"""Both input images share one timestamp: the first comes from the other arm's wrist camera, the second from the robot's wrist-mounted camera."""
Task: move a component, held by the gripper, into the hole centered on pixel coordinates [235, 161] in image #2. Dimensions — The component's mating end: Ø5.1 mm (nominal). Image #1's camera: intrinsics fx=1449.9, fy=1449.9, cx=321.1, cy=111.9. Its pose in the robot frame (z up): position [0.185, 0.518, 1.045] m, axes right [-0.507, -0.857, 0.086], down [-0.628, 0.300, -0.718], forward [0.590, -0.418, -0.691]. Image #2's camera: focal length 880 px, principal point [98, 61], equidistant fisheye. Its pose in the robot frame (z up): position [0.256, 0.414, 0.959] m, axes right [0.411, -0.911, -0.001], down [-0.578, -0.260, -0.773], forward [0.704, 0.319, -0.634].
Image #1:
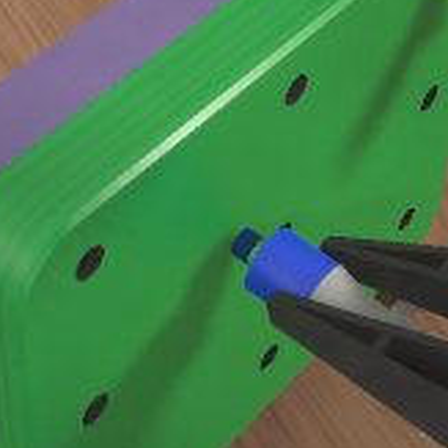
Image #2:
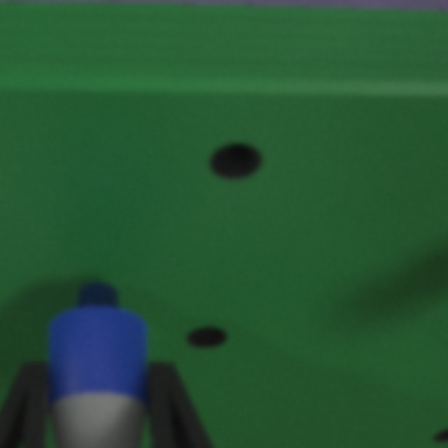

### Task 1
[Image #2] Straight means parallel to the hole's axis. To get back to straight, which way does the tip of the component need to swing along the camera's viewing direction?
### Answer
Away from the camera

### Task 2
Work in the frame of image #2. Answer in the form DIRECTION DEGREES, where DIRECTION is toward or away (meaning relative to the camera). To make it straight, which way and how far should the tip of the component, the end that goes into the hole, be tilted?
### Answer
away 5

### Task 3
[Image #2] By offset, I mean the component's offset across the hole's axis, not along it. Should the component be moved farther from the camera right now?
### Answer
No

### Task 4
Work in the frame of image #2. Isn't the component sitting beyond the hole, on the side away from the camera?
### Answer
Yes
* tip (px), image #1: [239, 240]
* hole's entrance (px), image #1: [296, 90]
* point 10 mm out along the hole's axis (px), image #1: [348, 120]
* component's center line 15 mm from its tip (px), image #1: [316, 292]
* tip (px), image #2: [97, 291]
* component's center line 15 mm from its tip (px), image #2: [97, 404]
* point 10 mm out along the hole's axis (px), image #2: [244, 235]
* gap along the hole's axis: 2 mm
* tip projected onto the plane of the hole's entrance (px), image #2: [98, 279]
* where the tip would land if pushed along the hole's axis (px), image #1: [230, 234]

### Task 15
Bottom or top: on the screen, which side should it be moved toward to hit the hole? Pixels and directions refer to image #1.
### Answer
top
